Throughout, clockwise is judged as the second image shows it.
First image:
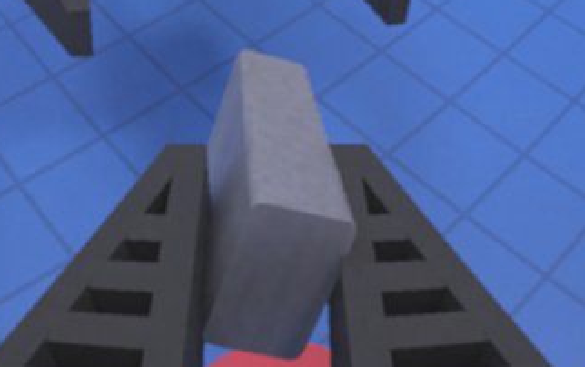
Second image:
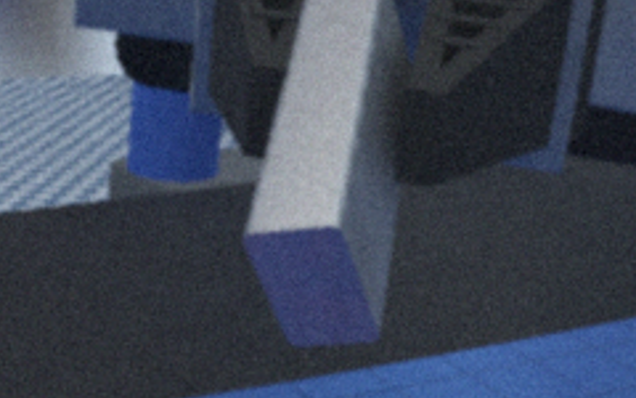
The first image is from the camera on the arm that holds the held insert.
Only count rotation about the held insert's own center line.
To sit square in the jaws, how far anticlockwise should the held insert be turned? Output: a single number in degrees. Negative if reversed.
-18
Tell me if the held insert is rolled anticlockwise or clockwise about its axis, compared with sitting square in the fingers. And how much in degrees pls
18° anticlockwise
